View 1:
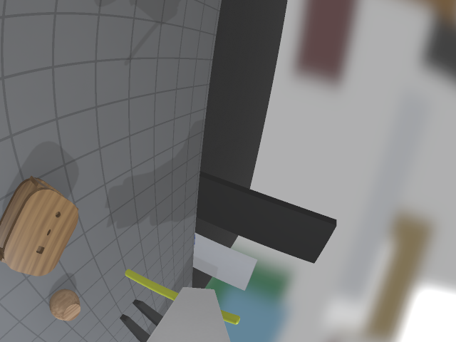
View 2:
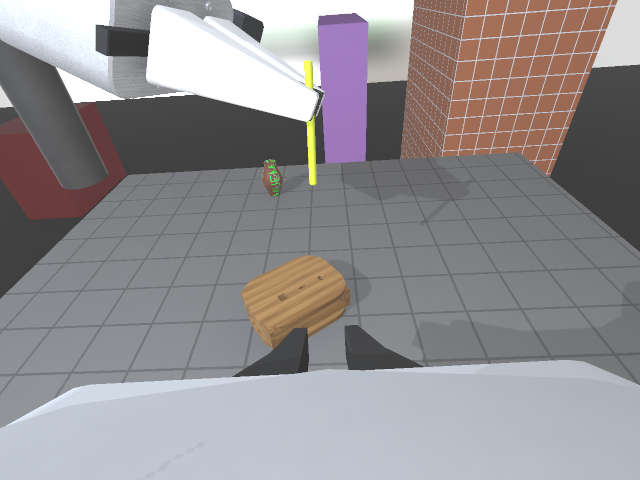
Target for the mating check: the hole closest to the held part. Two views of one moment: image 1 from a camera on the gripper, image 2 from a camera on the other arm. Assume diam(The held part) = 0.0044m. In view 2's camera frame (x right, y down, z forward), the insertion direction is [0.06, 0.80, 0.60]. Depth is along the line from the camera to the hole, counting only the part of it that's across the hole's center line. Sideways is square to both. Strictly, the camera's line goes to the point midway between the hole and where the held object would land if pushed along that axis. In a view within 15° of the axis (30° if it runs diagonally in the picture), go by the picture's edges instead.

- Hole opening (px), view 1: [58, 214]
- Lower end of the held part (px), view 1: [126, 272]
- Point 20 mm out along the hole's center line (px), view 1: [71, 227]
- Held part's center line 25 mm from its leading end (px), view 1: [163, 290]
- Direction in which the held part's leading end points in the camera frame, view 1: [-0.93, -0.16, 0.34]
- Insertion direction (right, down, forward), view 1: [-0.90, -0.32, 0.30]
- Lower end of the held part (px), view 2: [313, 184]
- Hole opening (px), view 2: [320, 277]
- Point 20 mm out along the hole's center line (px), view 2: [319, 256]
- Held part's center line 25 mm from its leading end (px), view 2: [311, 141]
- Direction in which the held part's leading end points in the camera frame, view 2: [0.03, 0.89, 0.46]
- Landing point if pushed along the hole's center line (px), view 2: [321, 277]
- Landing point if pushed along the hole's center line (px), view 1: [58, 214]
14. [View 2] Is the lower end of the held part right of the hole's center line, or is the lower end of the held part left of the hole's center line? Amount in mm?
0.0 mm
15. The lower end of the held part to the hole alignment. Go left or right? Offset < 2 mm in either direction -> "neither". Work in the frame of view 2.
neither
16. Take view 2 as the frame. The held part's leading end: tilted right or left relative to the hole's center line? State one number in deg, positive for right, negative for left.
-2.4
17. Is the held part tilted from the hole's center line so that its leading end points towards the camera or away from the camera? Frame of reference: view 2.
Towards
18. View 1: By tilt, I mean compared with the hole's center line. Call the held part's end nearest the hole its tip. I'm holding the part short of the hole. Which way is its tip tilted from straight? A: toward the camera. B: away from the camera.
B
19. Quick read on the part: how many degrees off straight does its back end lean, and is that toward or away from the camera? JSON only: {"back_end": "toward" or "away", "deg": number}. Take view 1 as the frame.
{"back_end": "toward", "deg": 8.1}
